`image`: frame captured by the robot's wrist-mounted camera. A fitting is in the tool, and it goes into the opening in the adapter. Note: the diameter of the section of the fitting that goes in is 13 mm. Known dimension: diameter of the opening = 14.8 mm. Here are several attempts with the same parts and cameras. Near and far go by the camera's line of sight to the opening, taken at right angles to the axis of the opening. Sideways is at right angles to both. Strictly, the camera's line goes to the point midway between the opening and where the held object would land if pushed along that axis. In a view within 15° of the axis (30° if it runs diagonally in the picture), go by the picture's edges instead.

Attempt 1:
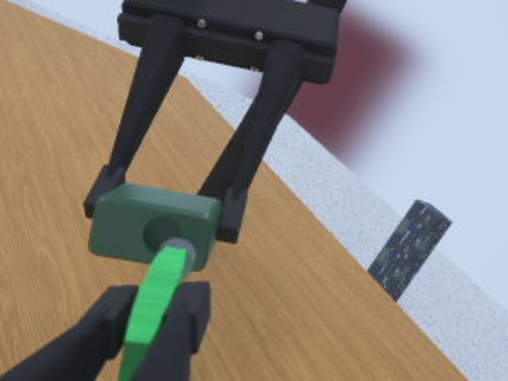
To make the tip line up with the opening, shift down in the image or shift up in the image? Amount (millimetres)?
Up, 3.7 mm
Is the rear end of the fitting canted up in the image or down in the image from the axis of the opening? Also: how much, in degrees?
Down, 4.6 deg
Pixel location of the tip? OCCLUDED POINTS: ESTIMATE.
x=176, y=255
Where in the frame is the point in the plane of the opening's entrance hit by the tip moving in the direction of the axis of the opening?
x=183, y=245
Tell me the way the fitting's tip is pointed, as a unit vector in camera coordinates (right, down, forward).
[-0.14, -0.11, 0.98]

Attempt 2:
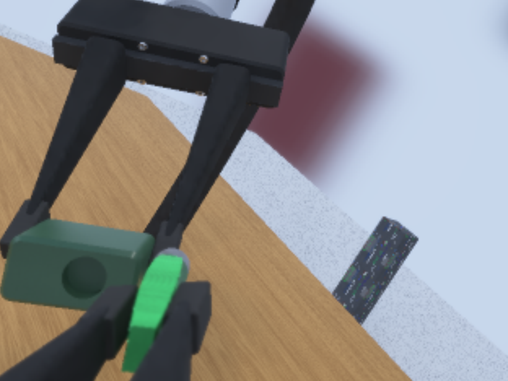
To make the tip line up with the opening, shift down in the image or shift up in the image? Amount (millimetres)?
Down, 3.0 mm
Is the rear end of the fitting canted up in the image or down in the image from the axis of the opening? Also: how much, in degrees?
Up, 0.1 deg
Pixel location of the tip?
x=171, y=266
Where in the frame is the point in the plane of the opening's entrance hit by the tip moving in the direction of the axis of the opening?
x=171, y=264
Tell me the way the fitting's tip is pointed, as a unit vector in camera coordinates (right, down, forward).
[-0.19, 0.00, 0.98]

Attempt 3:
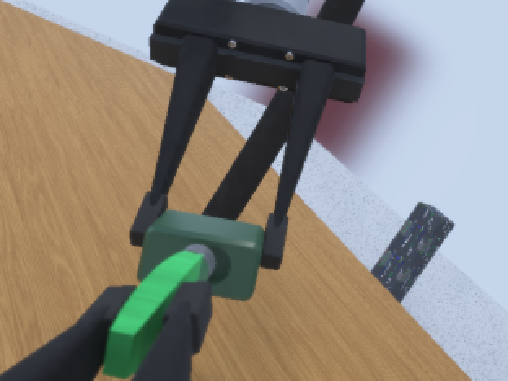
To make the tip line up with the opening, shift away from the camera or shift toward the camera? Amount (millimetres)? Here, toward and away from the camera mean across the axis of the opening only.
Away, 3.6 mm
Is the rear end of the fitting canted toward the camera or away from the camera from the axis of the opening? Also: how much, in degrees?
Away, 3.2 deg
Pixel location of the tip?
x=197, y=261
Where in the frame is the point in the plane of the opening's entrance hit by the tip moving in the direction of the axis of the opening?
x=203, y=251
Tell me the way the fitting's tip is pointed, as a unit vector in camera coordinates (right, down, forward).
[0.04, -0.04, 1.00]

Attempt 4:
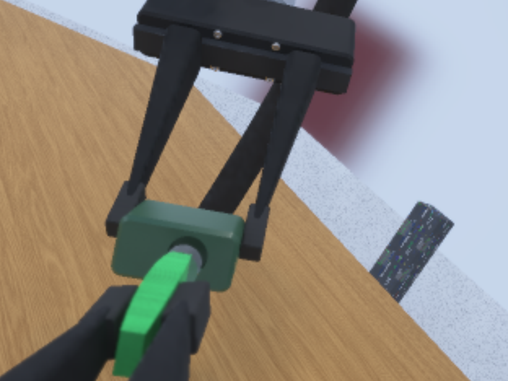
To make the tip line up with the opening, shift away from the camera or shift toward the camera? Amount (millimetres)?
0.0 mm
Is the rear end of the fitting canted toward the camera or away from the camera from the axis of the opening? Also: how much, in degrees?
0.0 deg
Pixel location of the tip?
x=183, y=262
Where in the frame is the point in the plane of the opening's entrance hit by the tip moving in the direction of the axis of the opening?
x=187, y=255
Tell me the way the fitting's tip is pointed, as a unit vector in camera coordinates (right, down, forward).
[-0.09, -0.03, 1.00]

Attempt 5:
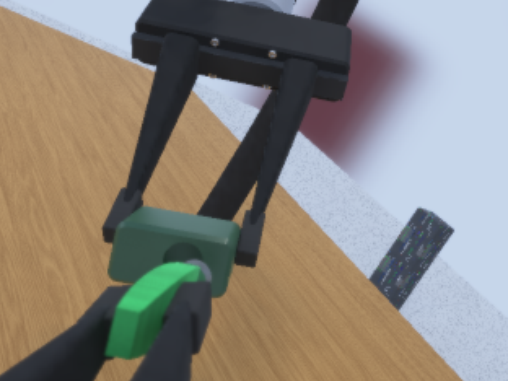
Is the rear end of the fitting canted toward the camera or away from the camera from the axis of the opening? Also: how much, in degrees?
Toward, 5.5 deg
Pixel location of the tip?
x=193, y=278
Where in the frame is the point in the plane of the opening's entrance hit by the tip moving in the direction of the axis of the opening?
x=198, y=268
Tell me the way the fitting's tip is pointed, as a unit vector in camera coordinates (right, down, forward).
[0.00, 0.13, 0.99]

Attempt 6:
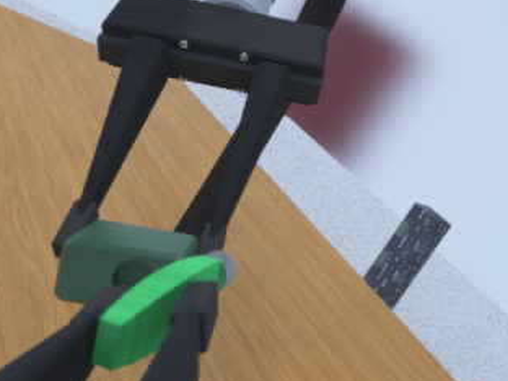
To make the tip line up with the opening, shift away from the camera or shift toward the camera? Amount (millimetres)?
Away, 19.6 mm
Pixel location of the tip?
x=219, y=268
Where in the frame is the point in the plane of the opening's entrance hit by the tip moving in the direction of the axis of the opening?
x=221, y=265
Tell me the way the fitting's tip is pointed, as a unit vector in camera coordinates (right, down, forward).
[0.21, 0.03, 0.98]

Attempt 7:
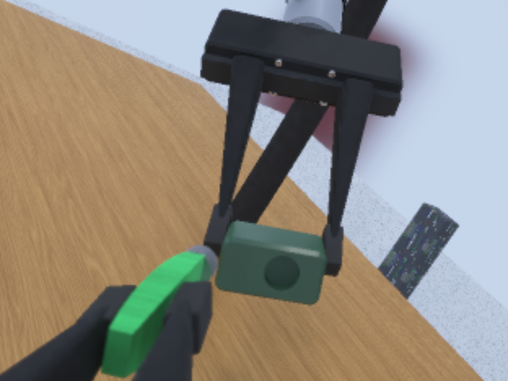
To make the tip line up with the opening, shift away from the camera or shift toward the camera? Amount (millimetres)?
Away, 8.1 mm
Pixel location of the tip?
x=200, y=262
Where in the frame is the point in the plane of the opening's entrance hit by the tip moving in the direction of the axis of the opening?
x=211, y=238
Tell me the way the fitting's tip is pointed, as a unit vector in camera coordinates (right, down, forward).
[0.05, -0.03, 1.00]

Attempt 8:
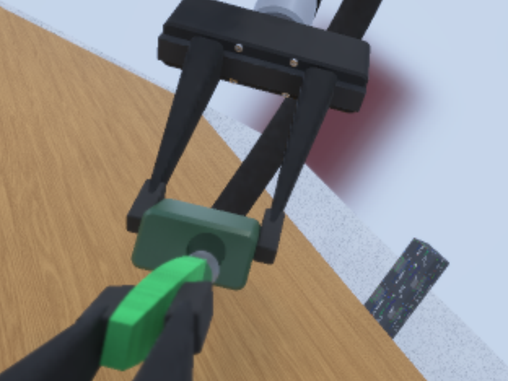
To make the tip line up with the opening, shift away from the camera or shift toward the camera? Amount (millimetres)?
Toward, 2.2 mm
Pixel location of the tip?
x=201, y=268
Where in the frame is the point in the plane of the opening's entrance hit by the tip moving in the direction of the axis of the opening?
x=207, y=259
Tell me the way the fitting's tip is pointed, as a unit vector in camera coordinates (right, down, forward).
[0.07, 0.04, 1.00]
